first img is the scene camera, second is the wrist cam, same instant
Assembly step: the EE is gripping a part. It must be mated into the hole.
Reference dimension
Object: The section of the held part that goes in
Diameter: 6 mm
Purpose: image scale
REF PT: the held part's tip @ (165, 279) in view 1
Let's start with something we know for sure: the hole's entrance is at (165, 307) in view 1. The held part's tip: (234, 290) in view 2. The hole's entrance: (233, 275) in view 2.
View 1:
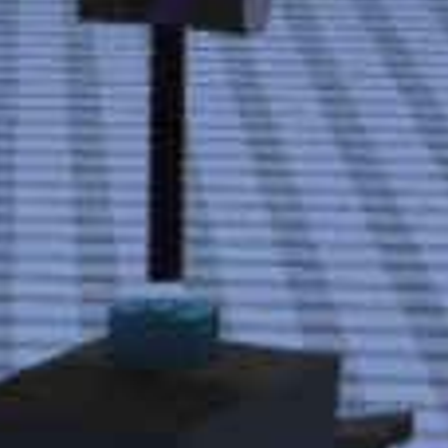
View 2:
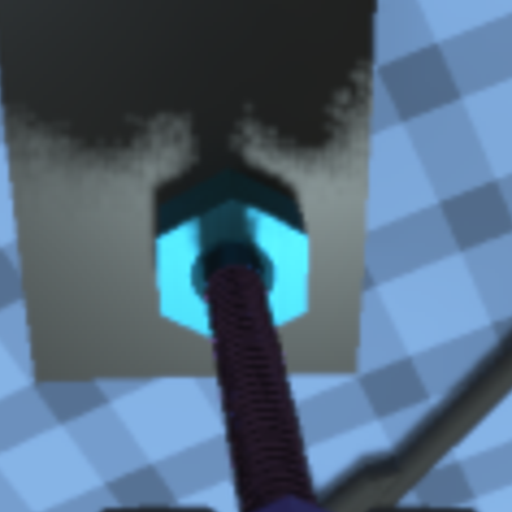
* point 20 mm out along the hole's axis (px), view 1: (174, 174)
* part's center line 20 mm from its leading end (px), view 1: (166, 145)
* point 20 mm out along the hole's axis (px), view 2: (242, 386)
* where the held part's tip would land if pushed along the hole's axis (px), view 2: (233, 269)
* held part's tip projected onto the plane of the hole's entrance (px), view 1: (163, 308)

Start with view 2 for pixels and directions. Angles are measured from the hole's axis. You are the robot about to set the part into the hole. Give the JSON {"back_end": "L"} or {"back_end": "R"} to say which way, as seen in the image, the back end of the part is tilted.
{"back_end": "R"}

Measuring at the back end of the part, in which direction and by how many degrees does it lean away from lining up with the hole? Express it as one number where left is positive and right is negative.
-3°

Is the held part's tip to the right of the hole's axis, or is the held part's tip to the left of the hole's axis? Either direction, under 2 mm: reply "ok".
ok

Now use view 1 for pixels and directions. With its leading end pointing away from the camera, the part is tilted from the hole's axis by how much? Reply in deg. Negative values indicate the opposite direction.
-1
